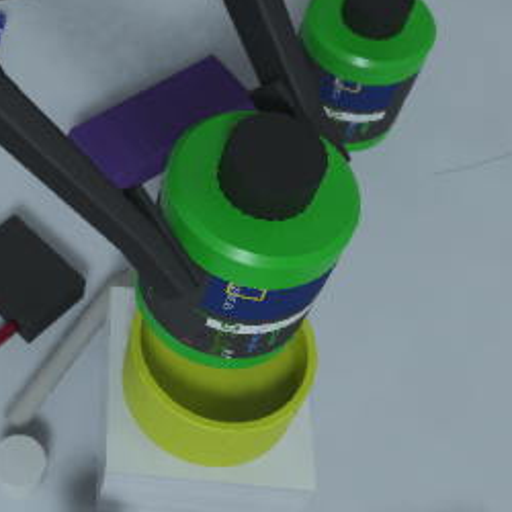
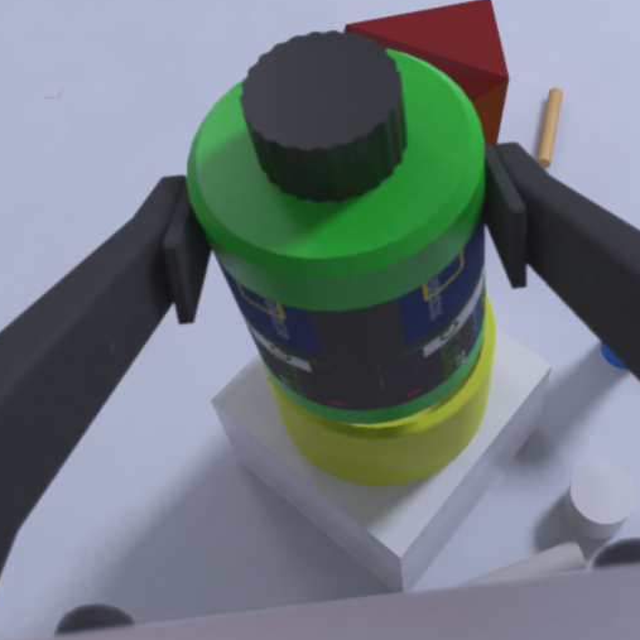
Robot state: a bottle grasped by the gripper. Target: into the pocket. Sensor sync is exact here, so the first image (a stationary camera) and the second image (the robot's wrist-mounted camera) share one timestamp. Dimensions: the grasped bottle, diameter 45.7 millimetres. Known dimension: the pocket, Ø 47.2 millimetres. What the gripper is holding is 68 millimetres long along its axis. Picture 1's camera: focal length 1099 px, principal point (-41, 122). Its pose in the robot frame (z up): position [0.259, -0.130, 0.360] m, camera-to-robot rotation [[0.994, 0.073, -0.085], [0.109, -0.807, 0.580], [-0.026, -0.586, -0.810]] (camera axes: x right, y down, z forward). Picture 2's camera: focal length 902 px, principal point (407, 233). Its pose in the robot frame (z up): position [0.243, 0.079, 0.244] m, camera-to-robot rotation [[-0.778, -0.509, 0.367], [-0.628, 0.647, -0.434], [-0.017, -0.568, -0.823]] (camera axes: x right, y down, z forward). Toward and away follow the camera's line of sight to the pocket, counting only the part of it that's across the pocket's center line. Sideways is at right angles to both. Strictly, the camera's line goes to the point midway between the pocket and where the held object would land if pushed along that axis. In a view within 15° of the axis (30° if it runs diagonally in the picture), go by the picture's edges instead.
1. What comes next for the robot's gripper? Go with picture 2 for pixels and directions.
Tilt the bottle's top 3 degrees right, pivoting on its leading end. Shift the bottle 1.1 mm right and 7.6 mm away from the camera. Then push it straight in.

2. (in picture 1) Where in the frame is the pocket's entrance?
(223, 342)

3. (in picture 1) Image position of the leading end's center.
(216, 295)

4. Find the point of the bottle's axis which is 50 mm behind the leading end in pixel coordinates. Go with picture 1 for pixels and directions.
(259, 194)

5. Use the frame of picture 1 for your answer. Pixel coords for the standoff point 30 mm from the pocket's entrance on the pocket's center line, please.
(242, 294)

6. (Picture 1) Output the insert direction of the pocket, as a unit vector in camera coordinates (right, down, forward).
[0.03, 0.59, 0.81]

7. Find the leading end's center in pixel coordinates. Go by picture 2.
(372, 321)

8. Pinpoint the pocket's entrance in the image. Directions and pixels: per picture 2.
(377, 327)

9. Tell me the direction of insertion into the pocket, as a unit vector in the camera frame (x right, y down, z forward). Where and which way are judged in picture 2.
[0.02, 0.57, 0.82]

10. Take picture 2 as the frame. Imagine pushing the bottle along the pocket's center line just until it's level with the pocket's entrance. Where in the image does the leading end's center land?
(375, 358)

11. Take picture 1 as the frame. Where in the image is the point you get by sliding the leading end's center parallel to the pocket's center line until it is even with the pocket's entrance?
(206, 321)

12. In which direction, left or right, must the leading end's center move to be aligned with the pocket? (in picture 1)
right

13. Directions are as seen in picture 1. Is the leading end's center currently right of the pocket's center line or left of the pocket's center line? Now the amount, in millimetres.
left, 6.4 mm
